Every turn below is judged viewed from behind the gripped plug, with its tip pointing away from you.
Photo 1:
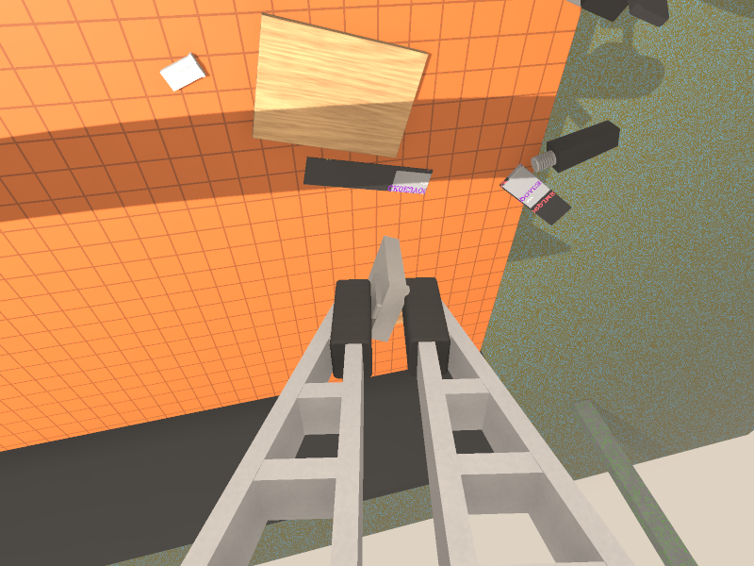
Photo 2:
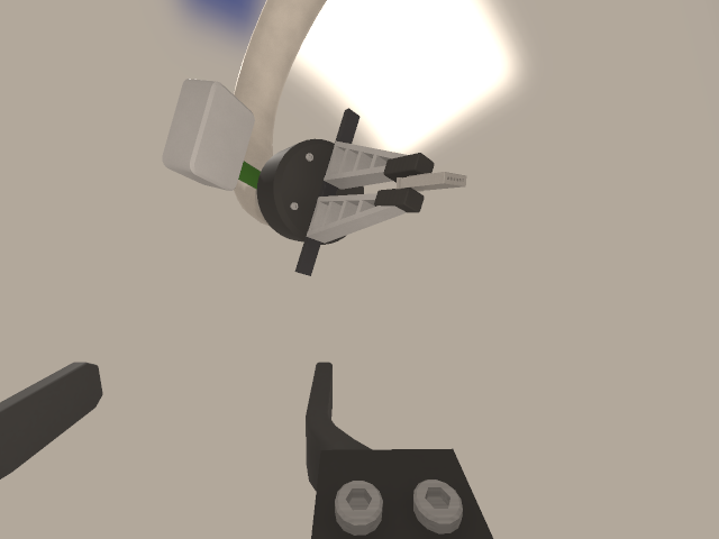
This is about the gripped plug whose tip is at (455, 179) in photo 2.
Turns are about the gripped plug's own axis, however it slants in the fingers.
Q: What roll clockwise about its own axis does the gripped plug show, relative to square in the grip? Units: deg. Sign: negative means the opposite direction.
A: 18.9
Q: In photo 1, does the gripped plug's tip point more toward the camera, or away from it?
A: Away
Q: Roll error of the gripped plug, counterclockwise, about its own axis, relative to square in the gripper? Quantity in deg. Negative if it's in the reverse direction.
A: -18.9
